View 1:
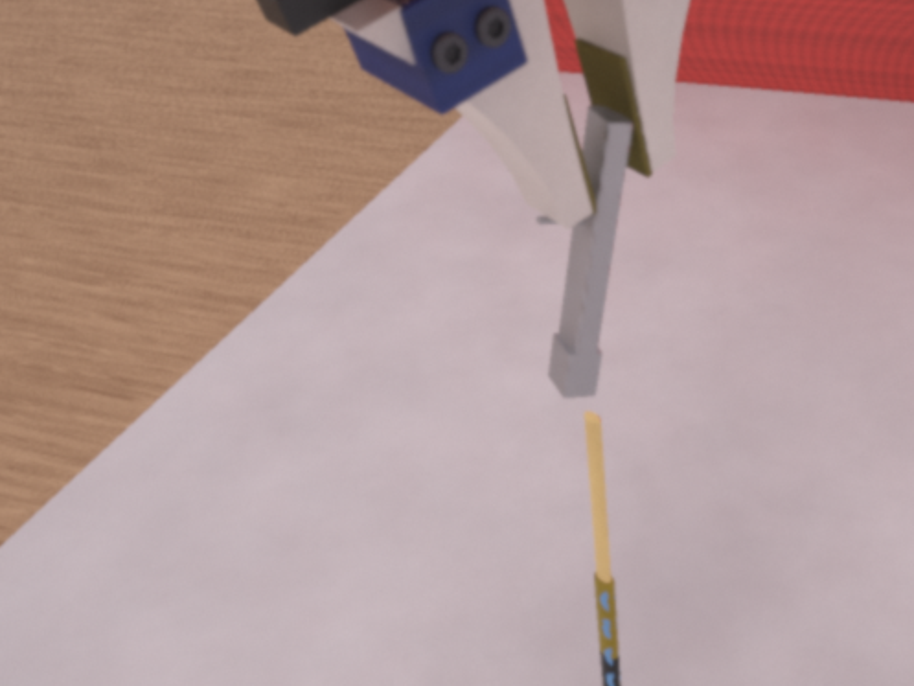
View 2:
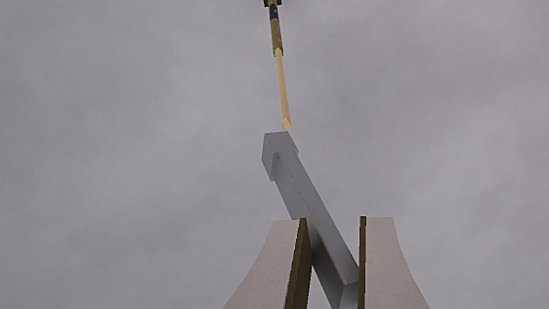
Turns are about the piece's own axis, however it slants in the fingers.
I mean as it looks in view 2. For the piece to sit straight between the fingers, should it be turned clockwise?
No
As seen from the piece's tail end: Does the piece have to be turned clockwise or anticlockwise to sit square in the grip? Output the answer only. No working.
Anticlockwise
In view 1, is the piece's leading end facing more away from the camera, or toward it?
Away
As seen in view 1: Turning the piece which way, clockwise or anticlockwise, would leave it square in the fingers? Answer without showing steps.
Anticlockwise
